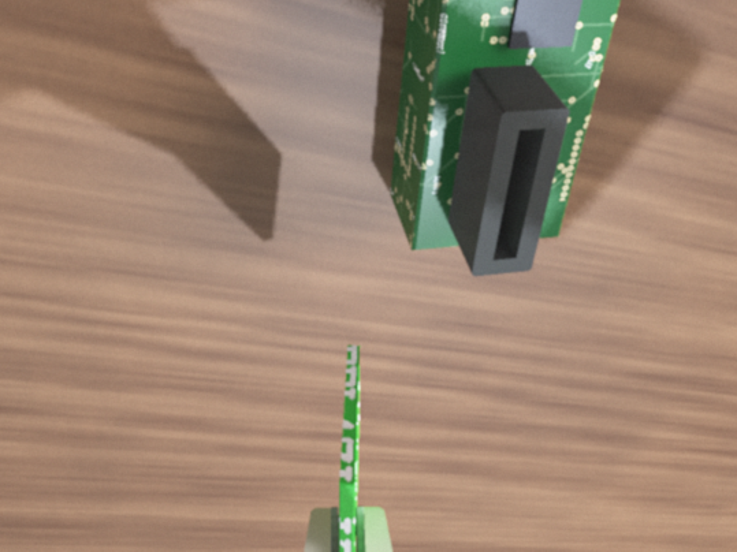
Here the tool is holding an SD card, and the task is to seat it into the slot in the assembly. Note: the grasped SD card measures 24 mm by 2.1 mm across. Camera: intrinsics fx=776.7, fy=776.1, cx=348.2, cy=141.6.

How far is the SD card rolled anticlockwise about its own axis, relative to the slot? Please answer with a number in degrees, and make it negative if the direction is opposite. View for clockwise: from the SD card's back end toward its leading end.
1
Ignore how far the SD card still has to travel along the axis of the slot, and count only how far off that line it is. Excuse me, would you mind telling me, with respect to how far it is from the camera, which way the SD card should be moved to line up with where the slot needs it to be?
Nearer the camera
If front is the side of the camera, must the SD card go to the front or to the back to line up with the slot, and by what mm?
To the front, 28 mm.
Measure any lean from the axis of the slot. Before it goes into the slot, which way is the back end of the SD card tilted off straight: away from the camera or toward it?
The back end is tilted 18° toward the camera.
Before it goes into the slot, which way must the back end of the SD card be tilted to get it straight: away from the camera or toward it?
The back end must be tilted 18° away from the camera.
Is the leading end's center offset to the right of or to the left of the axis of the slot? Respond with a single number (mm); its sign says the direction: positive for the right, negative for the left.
-38
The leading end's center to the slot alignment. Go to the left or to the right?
right
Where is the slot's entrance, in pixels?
(517, 198)
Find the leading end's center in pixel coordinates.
(353, 402)
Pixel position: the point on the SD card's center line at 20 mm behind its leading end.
(349, 488)
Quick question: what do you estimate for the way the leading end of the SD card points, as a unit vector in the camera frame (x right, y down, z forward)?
[0.03, -0.33, 0.94]
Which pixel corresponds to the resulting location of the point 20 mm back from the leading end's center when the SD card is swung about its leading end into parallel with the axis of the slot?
(378, 509)
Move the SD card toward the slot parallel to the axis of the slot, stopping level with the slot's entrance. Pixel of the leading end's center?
(347, 380)
